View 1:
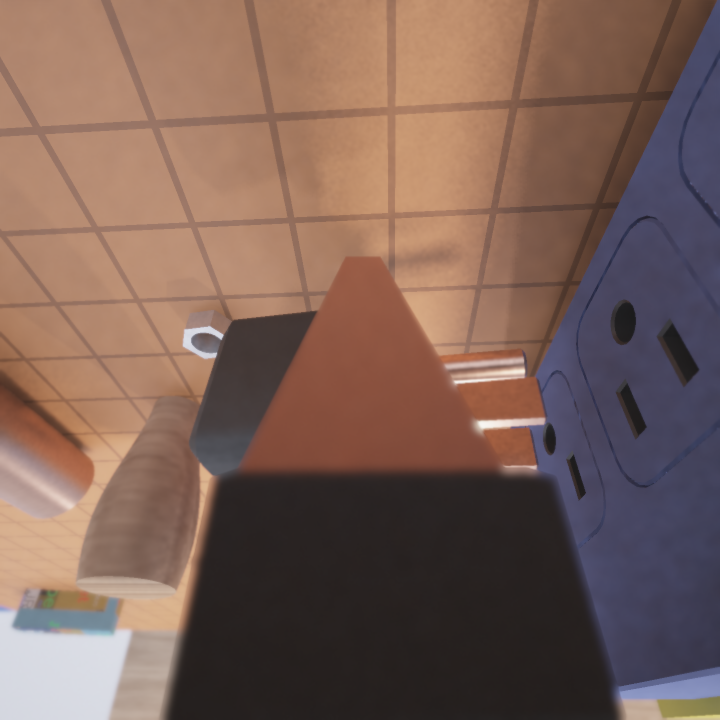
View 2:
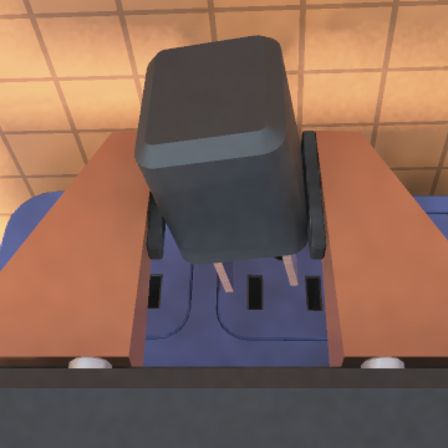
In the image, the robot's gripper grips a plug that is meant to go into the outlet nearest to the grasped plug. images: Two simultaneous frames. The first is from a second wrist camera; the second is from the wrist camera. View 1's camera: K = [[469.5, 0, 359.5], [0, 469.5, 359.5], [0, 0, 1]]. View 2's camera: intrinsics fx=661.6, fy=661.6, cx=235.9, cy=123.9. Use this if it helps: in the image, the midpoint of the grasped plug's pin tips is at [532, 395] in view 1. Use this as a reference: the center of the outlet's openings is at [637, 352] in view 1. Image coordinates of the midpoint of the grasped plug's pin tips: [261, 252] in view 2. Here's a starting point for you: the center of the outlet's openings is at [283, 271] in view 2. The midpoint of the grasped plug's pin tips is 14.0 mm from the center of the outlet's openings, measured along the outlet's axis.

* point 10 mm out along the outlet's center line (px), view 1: [566, 353]
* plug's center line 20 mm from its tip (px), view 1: [394, 404]
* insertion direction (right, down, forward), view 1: [1.00, 0.00, 0.00]
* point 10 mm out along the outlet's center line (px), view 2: [286, 248]
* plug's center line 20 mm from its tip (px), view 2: [241, 193]
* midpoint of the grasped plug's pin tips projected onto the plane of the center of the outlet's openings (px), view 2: [259, 285]
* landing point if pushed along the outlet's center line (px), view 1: [629, 395]
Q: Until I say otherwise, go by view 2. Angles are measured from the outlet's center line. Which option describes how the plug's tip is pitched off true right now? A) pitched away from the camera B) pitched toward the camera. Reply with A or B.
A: B
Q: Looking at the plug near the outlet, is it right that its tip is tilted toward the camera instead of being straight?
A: Yes
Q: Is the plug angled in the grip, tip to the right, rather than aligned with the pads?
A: yes
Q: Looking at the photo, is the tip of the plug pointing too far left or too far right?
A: It's pointing too far right.
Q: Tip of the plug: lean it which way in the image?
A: Left
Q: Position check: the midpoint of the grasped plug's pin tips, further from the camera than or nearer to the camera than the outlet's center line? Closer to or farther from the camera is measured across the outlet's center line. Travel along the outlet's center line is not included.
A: nearer
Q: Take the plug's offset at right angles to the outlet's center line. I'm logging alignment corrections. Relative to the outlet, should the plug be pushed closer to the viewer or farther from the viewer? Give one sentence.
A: It should be pushed farther from the viewer.
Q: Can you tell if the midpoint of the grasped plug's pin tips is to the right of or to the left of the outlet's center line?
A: left
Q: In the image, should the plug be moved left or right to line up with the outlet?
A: Right
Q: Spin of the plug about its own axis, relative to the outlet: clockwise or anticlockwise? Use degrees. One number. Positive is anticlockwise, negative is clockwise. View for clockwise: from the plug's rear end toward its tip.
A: 1
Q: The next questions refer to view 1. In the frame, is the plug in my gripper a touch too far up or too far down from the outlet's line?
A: down
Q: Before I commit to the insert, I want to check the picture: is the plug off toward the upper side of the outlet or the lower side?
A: It's off toward the lower side in the picture.
